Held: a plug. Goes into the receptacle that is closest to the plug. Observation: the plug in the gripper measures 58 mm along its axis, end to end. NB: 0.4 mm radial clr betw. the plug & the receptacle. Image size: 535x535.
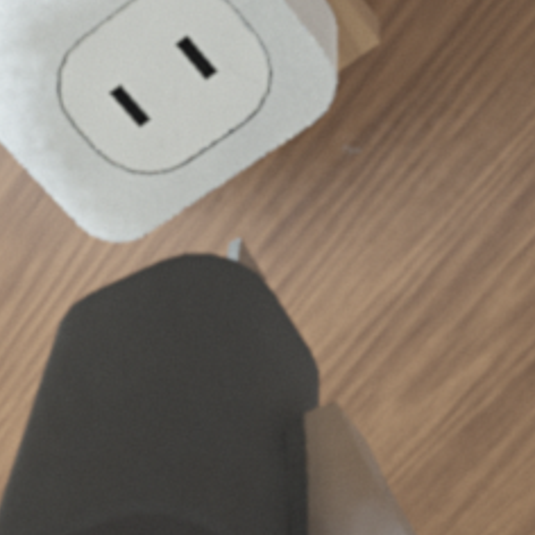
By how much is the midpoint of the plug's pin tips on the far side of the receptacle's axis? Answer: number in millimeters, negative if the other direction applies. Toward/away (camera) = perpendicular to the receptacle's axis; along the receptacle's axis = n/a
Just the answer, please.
4.9

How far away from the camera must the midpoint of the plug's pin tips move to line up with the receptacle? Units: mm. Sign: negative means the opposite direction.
-4.9

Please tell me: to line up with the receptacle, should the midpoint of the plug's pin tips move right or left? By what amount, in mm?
Left, 10.7 mm

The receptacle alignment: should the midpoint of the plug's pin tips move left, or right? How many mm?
Left, 10.7 mm

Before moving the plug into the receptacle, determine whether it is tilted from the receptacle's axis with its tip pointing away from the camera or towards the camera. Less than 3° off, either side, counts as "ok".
ok

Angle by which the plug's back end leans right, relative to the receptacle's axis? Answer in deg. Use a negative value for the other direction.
-0.4

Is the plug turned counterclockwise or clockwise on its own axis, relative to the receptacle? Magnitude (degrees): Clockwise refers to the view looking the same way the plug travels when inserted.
Clockwise, 8.7°

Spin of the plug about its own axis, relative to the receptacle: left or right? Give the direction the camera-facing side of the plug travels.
Right

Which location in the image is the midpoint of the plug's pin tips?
x=202, y=279

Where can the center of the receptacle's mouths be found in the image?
x=162, y=82

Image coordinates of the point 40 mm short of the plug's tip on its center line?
x=163, y=495

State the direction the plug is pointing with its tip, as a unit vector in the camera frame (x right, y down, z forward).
[0.11, -0.51, 0.85]

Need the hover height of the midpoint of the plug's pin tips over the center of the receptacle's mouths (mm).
42.6 mm
